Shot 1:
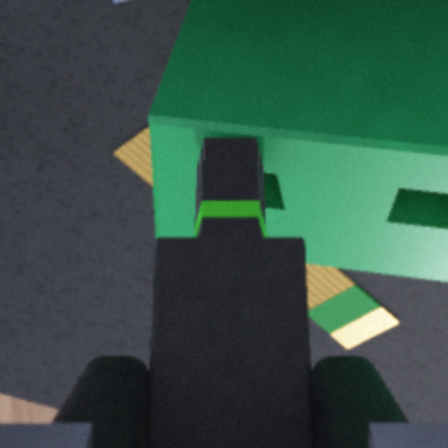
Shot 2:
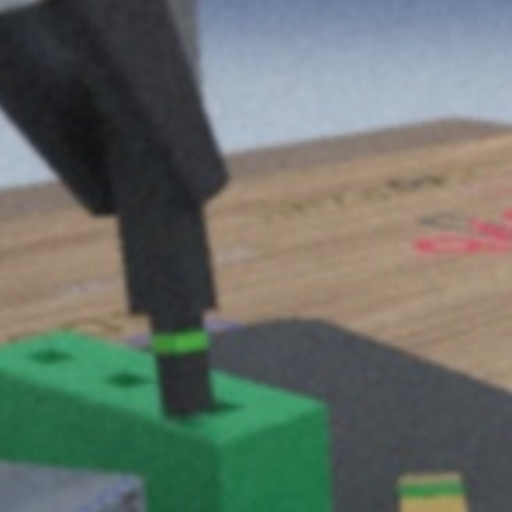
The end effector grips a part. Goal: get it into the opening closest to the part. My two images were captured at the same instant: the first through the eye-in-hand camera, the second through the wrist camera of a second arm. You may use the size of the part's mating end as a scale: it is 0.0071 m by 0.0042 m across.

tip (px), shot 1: (230, 151)
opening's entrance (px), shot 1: (248, 188)
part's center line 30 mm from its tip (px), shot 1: (230, 410)
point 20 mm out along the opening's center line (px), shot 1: (213, 336)
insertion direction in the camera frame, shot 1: [0.17, -0.55, 0.82]
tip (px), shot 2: (187, 414)
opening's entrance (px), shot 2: (212, 406)
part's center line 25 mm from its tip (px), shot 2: (161, 225)
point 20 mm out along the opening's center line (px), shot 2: (201, 262)
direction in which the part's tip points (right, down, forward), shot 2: [0.10, 0.98, 0.15]
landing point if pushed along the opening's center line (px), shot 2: (187, 420)
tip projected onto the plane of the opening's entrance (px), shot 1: (231, 146)
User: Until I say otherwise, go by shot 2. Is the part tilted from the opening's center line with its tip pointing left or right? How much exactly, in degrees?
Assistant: right, 3 degrees
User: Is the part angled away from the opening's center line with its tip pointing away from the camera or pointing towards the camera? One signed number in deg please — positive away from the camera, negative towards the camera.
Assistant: -10
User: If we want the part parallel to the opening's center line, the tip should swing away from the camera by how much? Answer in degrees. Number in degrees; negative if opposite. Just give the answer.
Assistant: 10
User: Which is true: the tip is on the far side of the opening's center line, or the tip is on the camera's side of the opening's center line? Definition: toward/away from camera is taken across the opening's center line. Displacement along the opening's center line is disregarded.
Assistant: camera's side
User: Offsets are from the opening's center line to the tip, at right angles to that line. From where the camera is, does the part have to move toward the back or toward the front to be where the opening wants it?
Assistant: back
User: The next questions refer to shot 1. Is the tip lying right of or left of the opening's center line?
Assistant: left
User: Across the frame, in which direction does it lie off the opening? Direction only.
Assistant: left
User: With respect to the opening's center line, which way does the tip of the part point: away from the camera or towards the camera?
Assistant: towards
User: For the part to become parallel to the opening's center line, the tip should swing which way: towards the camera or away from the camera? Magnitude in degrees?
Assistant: away, 2 degrees
